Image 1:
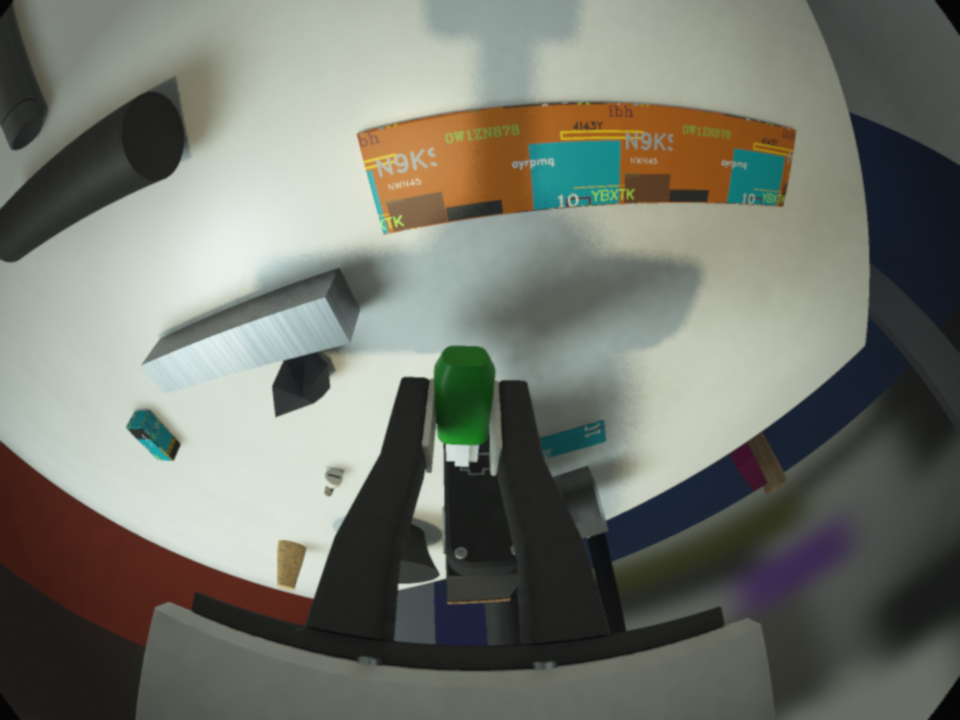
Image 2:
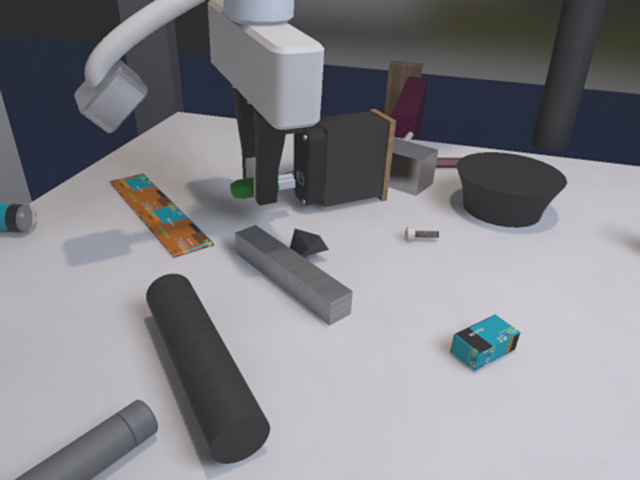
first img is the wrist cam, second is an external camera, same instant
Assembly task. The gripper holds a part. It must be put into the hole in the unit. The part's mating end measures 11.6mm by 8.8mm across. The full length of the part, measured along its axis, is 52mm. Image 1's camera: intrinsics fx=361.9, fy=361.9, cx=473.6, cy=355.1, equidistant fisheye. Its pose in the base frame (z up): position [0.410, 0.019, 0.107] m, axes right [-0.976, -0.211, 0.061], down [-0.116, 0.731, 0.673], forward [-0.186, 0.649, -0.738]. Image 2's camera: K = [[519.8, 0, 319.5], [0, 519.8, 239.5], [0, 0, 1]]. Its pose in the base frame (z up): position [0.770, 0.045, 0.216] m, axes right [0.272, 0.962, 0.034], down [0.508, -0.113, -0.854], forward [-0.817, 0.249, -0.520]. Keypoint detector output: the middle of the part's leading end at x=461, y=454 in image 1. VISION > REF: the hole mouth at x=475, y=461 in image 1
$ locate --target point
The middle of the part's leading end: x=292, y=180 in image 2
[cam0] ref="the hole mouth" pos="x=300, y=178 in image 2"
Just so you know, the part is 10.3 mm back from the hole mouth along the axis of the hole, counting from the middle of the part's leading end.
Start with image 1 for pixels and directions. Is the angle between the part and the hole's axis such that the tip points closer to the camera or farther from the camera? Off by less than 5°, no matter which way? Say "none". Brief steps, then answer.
Tip at x=461, y=454
50 mm back along its center line: x=464, y=359
If it were straight, that would be at x=464, y=359
The difference has a component of 0.0 px farther from the camera
At about 2.4 px/mm, that's 0.0 / 2.4 = 0.0 mm
Its tail end leans asin(0.0 / 50) = 0° that way
So: none
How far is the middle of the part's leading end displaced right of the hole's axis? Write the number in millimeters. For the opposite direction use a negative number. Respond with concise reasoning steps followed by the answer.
Tip at x=461, y=454, hole at x=475, y=461
Gap along the axis ≈ 10.3 mm
Pushed straight in, it lands at x=461, y=467
Its miss has a component of 13.5 px left
Scale that way ≈ 2.43 px/mm
Offset = 13.5 / 2.43 = 5.6 mm
So: -5.6
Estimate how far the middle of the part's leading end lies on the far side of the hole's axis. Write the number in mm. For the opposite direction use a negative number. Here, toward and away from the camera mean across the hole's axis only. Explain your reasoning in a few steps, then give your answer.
Image 1: tip at x=461, y=454, hole at x=475, y=461
Image 2: tip at x=292, y=180, hole at x=300, y=178
Let g be the gap along the axis, d the offset away from image 1's camera, and s the offset to the right in image 1
s ≈ -5.6 mm
In image 1 it looks 2.4 mm out along the axis: 0.52 g + 0.86 d + 0.03 s = 2.4
In image 2 it looks 7.1 mm out along the axis: 0.93 g + 0.2 d + 0.31 s = 7.1
Solving: g = 10.2 mm, d = -3.2 mm
So: -3.2
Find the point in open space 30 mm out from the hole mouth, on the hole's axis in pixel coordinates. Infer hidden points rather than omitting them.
x=479, y=417
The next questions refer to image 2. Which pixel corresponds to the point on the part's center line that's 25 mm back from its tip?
x=264, y=185
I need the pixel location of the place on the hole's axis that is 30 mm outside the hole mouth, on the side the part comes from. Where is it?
x=267, y=184
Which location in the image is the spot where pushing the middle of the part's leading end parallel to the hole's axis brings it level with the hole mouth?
x=303, y=178
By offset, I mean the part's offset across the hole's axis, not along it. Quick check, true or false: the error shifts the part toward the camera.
True
